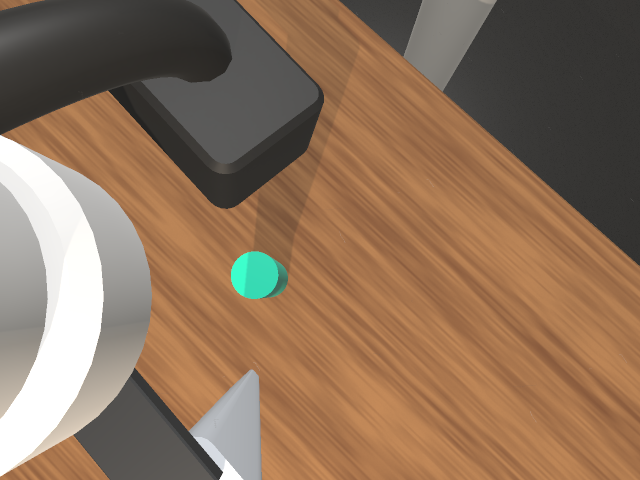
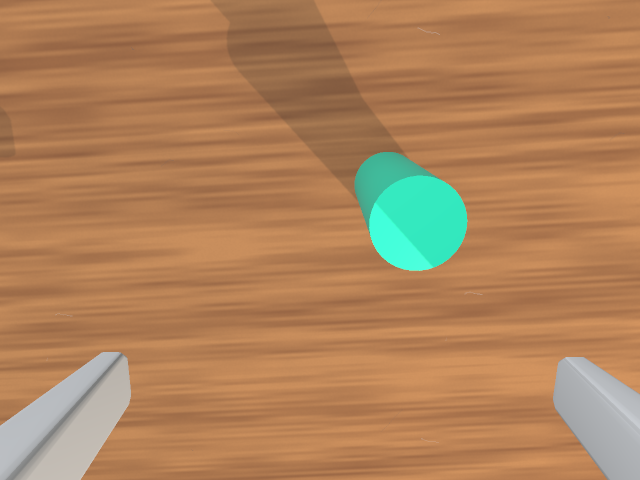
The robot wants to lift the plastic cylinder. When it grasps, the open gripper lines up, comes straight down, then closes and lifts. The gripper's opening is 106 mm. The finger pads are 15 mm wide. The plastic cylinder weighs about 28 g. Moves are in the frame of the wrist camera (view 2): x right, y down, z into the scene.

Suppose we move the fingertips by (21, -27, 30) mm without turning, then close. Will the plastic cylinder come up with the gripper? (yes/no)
no
